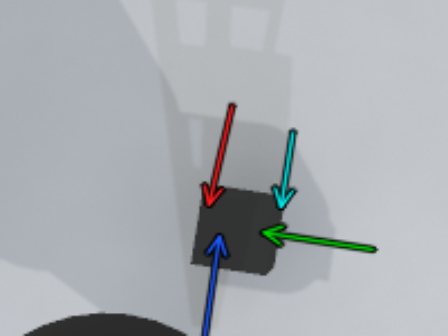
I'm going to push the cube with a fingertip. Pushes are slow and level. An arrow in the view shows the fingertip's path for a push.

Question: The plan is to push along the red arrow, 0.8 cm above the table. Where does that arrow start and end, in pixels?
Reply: From (232, 105) to (209, 204)

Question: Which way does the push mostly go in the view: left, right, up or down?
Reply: down

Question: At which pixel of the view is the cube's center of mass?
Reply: (239, 229)

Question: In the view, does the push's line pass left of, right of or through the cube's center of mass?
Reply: Left of it

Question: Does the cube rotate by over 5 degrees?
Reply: Yes.
